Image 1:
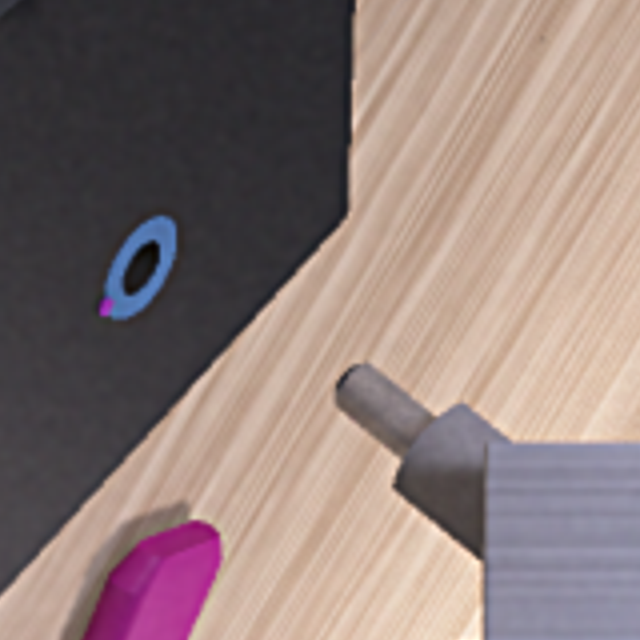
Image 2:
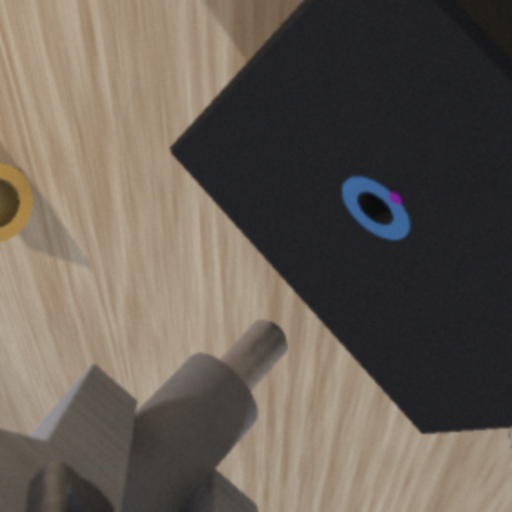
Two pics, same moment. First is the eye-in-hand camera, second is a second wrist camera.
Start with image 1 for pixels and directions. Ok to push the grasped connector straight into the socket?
Not yet. Tilt the grasped connector's back end 8.4° up in the image and 2.3° away from the camera, pivoting on its tip. Move the grasped connector 0.7 mm down in the image and 1.0 mm away from the camera. Then guide it straight in.

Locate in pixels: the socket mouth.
(141, 268)

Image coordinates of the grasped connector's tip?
(346, 380)

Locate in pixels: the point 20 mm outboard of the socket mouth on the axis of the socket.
(304, 363)

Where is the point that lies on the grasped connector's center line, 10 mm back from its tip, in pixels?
(423, 441)

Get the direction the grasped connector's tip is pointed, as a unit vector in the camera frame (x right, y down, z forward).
[-0.76, -0.62, 0.19]

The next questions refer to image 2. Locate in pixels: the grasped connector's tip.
(274, 332)

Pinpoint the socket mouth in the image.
(375, 208)

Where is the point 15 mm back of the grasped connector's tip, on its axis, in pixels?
(201, 411)

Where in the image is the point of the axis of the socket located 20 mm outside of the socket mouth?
(291, 300)

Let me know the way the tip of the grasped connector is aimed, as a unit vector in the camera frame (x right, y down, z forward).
[0.65, -0.44, 0.62]

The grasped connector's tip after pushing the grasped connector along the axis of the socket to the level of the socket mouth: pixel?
(380, 214)

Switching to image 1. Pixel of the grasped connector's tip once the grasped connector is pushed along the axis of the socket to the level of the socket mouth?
(140, 260)
